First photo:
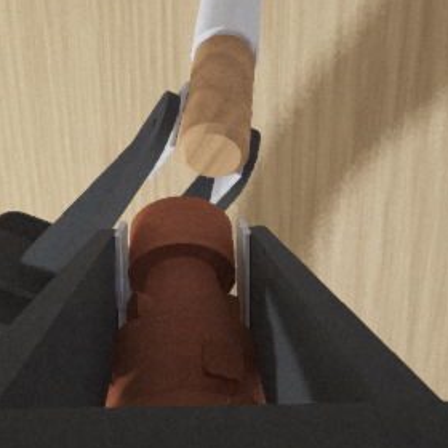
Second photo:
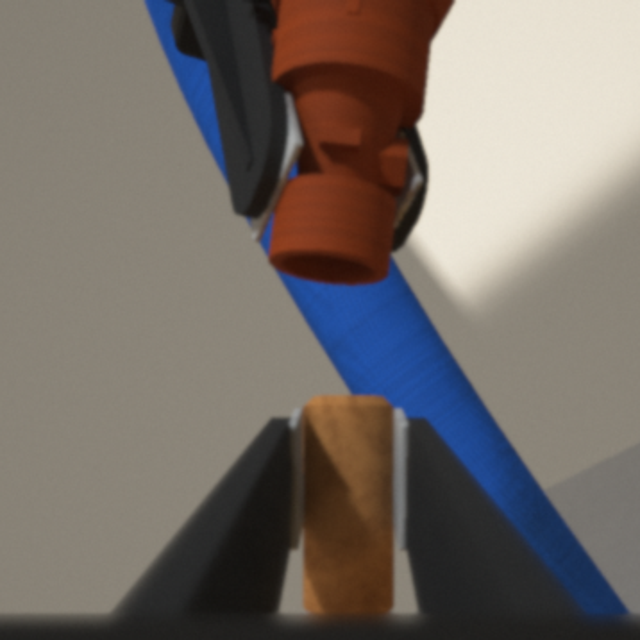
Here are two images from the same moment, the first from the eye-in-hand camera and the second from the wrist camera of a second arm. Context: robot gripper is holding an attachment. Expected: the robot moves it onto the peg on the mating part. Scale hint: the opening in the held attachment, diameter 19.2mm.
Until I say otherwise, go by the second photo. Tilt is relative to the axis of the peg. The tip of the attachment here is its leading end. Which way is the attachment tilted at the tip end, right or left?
Left
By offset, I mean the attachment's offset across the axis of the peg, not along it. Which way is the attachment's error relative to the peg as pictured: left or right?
Left
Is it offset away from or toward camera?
Toward
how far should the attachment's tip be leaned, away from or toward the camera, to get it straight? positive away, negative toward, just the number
+3°
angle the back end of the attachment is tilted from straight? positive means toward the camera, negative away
-3°
